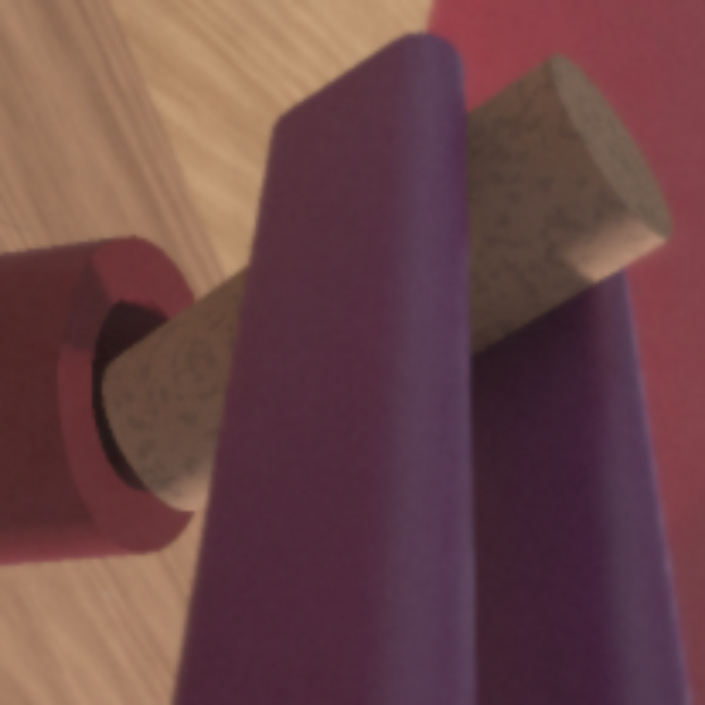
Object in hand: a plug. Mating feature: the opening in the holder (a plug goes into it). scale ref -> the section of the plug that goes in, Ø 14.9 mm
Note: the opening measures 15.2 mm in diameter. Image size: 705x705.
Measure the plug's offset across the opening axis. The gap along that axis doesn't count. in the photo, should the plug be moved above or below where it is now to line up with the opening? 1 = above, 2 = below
1
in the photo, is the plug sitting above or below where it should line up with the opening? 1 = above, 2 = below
2
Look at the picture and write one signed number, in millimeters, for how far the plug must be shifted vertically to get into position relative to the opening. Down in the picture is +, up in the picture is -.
-3 mm
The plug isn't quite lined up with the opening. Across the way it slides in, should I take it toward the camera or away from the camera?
away
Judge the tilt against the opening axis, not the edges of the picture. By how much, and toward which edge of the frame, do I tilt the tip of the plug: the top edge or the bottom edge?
24° toward the top edge
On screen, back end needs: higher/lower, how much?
Lower, 24°
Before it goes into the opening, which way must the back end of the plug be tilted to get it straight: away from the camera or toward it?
The back end must be tilted 2° toward the camera.
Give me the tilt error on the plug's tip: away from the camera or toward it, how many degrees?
Toward the camera, 2°
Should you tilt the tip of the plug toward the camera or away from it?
away
